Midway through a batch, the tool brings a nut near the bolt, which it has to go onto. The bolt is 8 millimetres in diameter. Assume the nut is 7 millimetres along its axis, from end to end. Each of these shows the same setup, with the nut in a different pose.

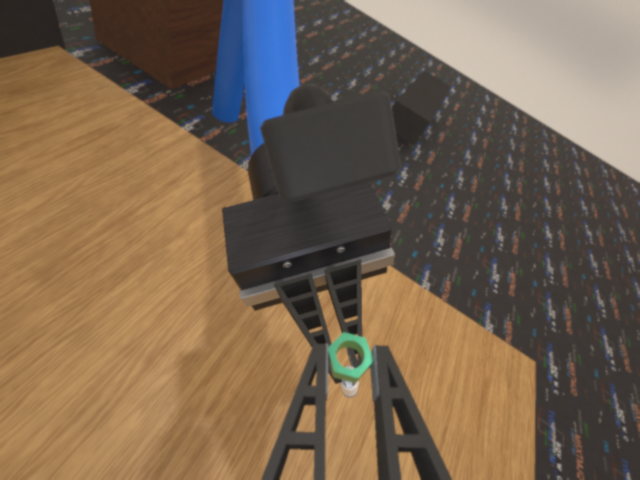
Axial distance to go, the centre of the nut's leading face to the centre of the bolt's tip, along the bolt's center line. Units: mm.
Unclear when looking along the axis: about 43 to 61 mm. A look from the side would settle it.

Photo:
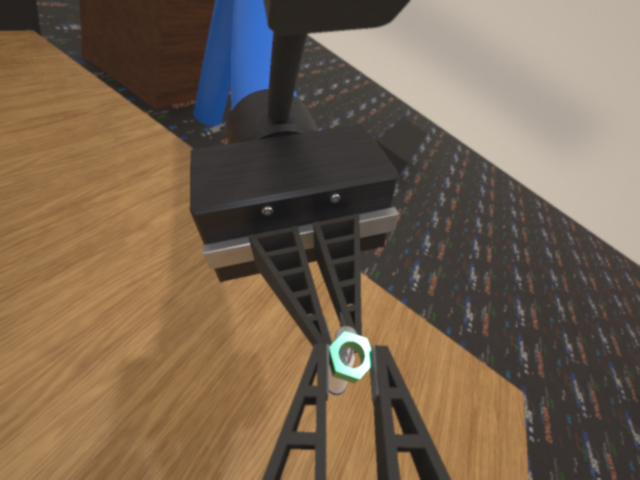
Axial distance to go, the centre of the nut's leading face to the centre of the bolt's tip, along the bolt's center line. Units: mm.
2.1 mm

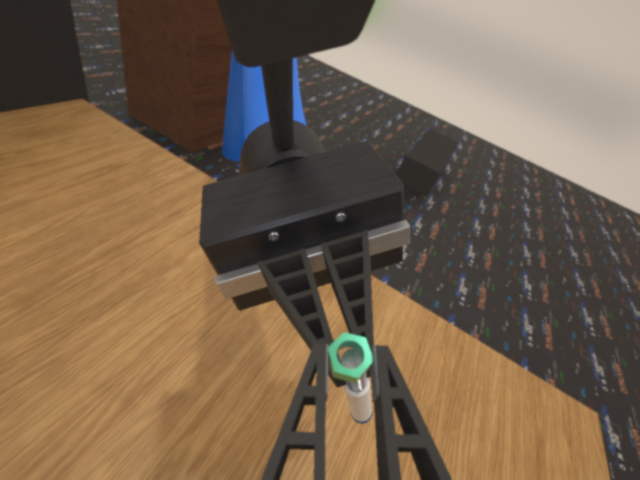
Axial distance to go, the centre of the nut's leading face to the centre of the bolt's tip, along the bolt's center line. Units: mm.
1.3 mm

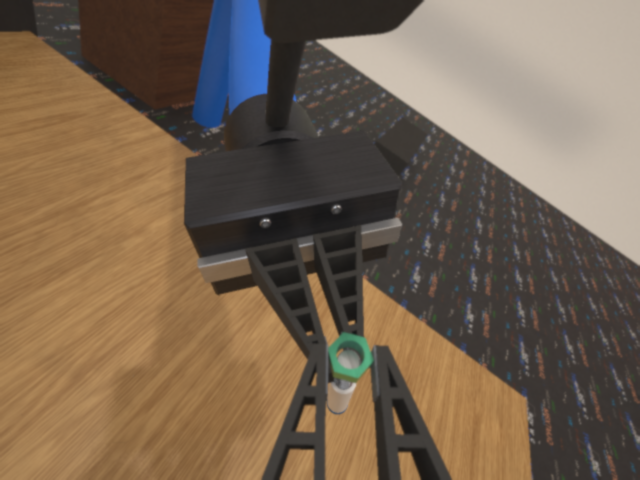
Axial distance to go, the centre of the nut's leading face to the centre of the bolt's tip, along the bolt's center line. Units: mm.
0.4 mm
